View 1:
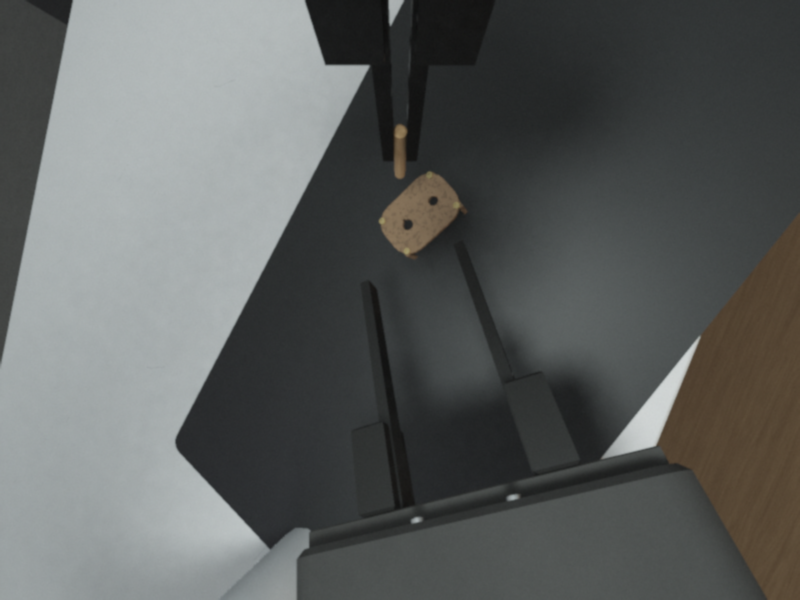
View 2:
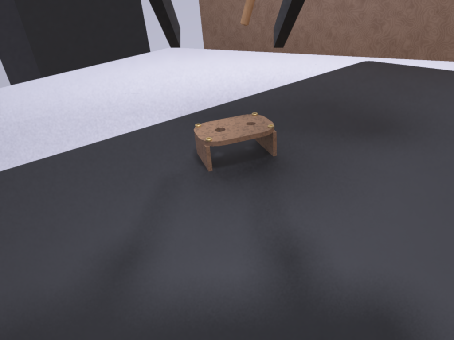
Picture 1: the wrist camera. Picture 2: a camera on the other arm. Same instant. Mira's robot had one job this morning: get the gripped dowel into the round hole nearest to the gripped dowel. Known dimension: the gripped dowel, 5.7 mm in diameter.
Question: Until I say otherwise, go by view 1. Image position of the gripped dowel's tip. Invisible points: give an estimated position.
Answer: (400, 174)
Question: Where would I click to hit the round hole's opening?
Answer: (433, 200)
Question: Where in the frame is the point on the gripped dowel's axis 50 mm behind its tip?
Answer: (400, 133)
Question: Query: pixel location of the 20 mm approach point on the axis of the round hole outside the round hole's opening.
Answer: (425, 193)
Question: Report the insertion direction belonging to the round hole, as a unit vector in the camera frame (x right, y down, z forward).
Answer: [0.34, 0.00, 0.94]
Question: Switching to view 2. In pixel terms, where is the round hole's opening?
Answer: (250, 123)
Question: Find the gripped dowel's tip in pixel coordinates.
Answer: (244, 24)
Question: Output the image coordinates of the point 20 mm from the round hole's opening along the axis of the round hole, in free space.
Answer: (249, 98)
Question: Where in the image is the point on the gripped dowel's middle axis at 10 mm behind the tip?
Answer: (248, 8)
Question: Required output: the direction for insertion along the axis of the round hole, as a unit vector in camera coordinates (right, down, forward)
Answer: [0.08, 0.87, 0.48]
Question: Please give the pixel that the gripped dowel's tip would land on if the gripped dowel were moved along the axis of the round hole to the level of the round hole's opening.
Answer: (249, 125)
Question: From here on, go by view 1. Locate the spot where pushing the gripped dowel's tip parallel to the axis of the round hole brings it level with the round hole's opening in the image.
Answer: (432, 205)
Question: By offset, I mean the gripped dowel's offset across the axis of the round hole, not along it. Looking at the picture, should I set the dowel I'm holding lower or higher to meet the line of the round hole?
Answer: higher
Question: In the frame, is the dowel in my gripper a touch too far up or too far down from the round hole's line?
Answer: down
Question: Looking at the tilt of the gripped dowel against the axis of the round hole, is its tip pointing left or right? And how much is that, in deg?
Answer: left, 20°
